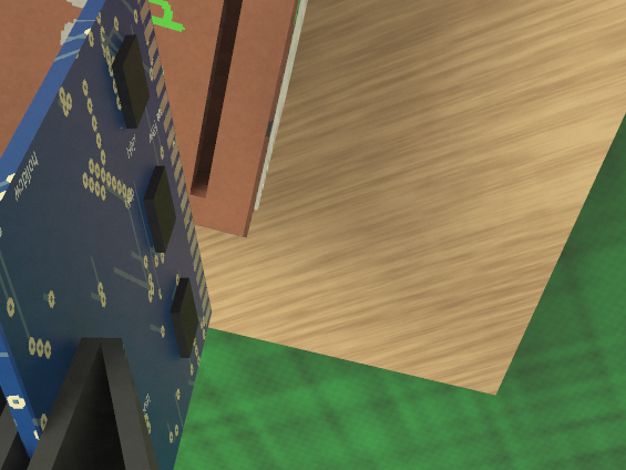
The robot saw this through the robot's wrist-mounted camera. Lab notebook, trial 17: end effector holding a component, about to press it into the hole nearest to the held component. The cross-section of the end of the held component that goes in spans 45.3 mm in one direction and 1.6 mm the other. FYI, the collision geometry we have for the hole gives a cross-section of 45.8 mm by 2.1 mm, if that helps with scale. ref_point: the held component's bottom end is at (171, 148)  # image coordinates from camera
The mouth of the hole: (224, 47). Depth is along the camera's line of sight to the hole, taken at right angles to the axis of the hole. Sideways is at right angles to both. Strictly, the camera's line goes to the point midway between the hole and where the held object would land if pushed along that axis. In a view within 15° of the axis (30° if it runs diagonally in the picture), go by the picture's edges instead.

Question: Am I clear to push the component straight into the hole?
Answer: Not yet. Turn the component 18° clockwise, as seen from its back end. Move the component 1.8 mm right and 1.9 mm towards the camera. Then slide it straight in.
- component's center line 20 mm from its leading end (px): (135, 254)
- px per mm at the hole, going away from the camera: 7.2
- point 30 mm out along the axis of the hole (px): (177, 184)
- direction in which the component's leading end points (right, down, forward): [-0.03, -0.67, 0.74]
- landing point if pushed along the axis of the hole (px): (206, 54)
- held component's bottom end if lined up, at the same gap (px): (192, 141)
